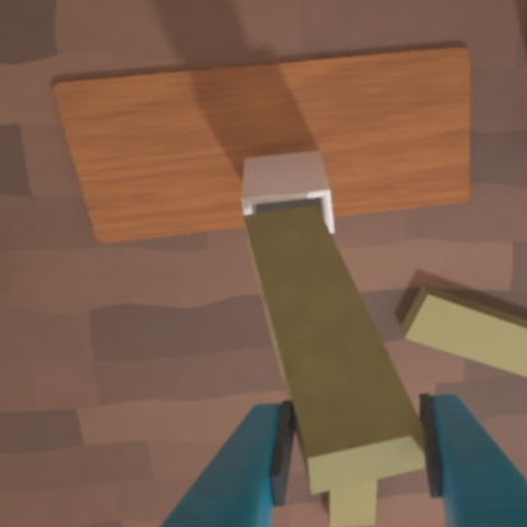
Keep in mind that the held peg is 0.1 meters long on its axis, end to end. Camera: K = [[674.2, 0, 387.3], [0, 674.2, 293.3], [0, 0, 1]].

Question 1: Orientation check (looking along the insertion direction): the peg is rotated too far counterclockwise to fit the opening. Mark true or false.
False
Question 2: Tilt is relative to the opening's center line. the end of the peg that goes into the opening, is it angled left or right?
left
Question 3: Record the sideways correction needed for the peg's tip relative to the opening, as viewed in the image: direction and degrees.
Right, 7°
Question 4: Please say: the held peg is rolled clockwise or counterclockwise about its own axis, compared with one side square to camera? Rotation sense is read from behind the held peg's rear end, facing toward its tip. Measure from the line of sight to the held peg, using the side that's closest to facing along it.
clockwise
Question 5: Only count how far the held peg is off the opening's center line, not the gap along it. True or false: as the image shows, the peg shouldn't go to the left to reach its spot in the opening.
True
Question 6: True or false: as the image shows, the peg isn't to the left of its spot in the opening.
False
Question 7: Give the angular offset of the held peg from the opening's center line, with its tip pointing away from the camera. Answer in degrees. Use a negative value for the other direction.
-5
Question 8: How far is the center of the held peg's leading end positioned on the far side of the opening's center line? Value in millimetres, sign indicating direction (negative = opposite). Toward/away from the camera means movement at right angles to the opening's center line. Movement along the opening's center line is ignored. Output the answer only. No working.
-0.8
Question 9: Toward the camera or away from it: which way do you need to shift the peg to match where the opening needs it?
Away
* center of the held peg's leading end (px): (282, 224)
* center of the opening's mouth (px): (289, 216)
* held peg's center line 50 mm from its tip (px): (314, 315)
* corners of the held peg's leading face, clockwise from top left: (243, 215), (317, 205), (319, 233), (247, 243)
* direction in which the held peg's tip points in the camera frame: [-0.29, -0.53, 0.80]
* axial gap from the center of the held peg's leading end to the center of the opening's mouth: 8.5 mm
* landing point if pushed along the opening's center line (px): (281, 214)
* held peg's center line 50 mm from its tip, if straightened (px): (287, 303)
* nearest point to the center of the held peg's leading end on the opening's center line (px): (290, 226)
